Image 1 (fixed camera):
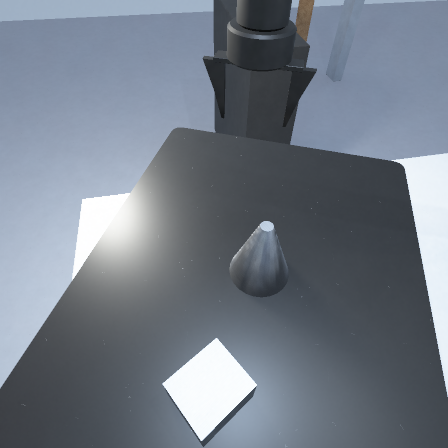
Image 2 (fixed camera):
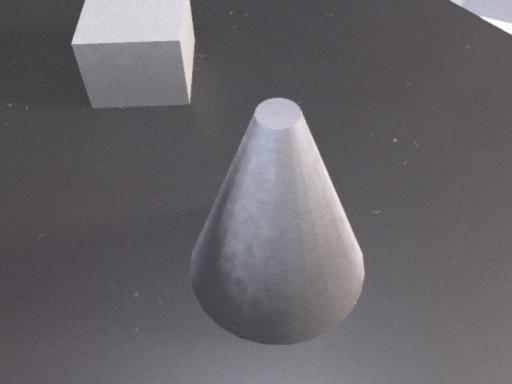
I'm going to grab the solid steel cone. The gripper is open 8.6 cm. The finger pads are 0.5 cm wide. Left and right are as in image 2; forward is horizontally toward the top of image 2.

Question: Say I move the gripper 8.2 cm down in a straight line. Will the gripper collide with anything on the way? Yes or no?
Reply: No
